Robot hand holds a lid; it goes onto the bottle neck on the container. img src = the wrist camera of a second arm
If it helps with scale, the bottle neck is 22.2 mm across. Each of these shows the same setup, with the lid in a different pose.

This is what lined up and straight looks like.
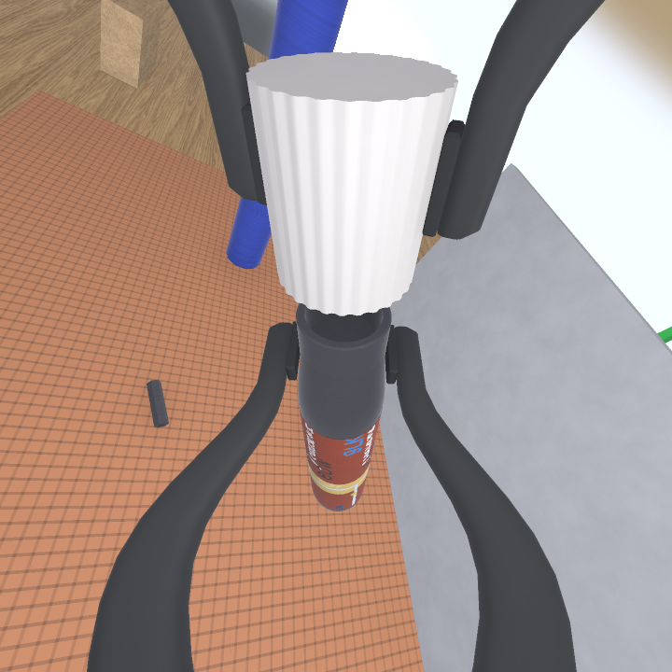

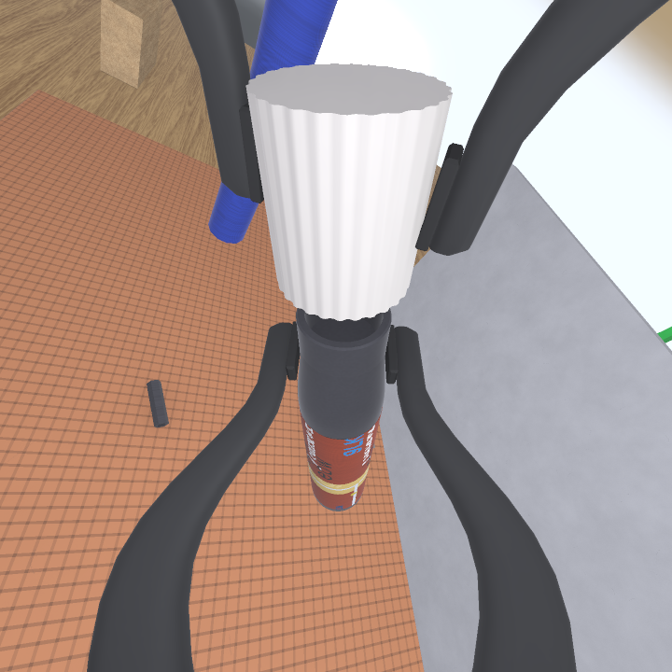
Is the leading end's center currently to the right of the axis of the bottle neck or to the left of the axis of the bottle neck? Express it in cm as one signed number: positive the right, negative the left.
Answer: 0.0
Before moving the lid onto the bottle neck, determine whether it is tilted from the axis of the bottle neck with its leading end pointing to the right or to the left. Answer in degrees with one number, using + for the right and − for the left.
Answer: 0
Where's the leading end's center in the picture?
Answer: (343, 273)
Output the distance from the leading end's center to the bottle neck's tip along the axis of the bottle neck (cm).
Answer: 1.1

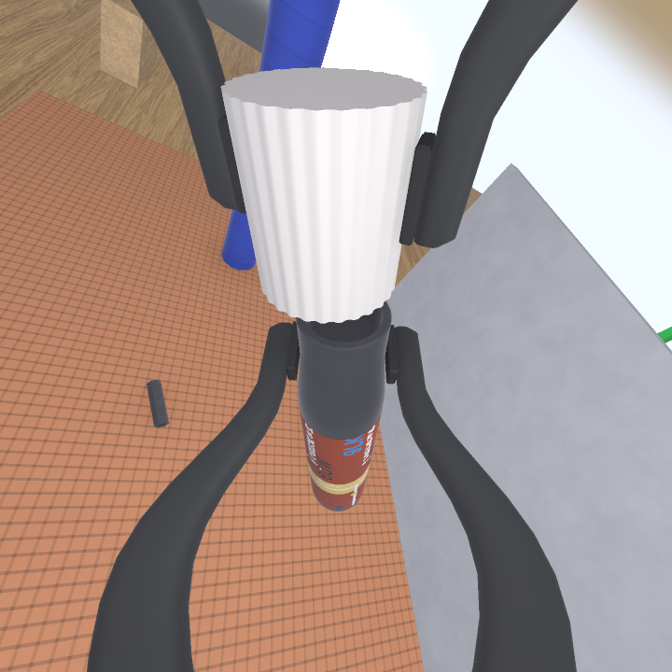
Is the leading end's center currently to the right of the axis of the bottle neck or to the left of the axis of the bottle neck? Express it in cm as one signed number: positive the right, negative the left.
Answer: -0.3
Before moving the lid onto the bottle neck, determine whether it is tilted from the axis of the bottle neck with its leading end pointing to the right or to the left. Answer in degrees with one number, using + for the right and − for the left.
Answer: 0
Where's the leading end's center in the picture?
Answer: (328, 276)
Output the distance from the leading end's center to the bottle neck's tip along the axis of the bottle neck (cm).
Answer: 1.1

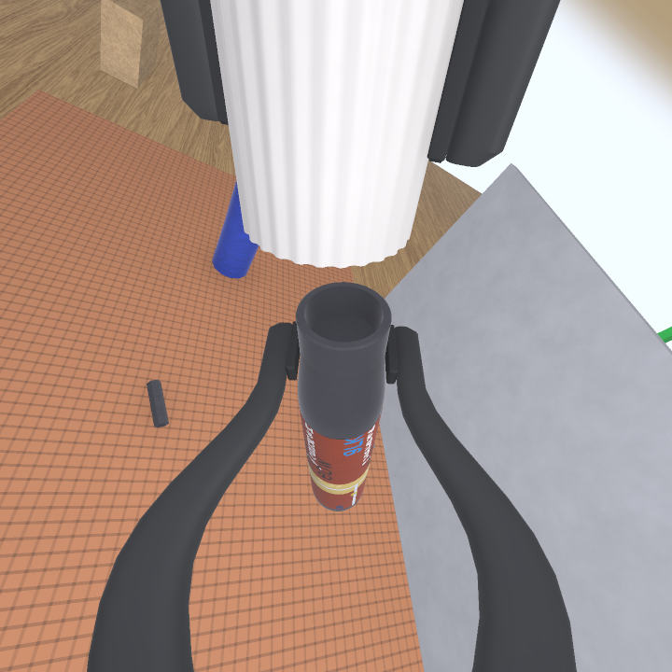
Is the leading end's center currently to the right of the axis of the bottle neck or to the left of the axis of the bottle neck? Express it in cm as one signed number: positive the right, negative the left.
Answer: -0.3
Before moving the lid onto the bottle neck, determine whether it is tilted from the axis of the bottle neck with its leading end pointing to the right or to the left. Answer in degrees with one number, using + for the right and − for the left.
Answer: -3
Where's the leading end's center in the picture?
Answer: (328, 221)
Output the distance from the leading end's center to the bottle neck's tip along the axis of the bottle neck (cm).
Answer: 2.5

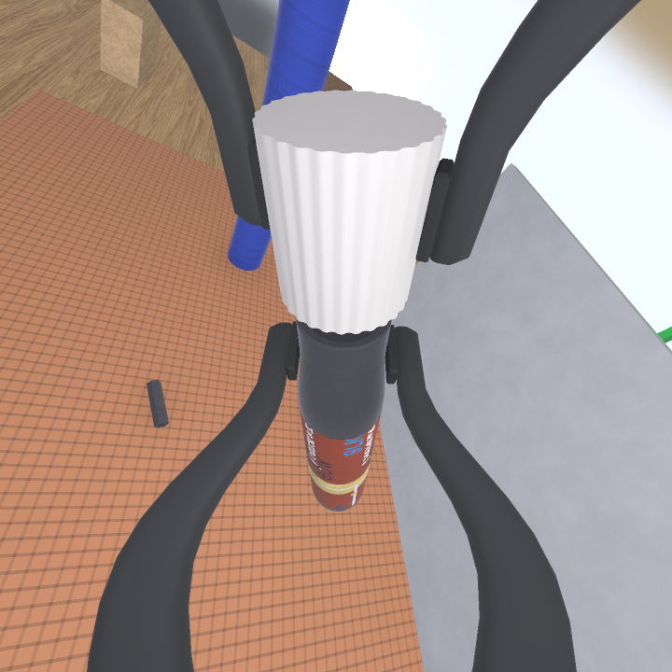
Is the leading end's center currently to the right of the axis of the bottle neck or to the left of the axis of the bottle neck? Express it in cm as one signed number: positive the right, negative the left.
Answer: 0.0
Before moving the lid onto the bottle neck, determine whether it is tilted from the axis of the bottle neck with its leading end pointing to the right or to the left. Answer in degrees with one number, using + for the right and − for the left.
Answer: 0
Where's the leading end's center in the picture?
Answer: (344, 286)
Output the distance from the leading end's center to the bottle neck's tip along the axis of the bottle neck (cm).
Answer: 0.8

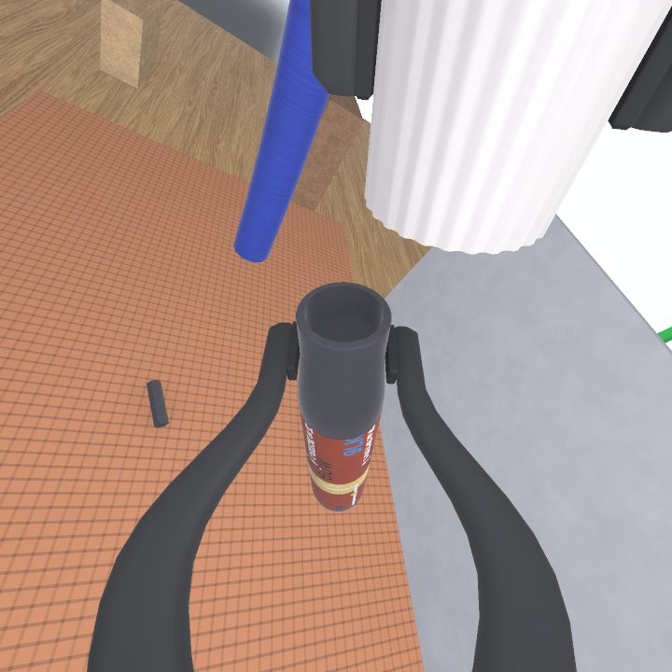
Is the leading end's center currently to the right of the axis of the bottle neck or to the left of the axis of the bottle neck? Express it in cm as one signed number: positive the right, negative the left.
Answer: 1.7
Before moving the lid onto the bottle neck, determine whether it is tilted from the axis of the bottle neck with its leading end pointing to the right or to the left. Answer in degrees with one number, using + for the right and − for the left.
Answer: -1
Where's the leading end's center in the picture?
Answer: (453, 202)
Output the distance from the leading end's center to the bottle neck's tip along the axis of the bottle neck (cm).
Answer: 3.0
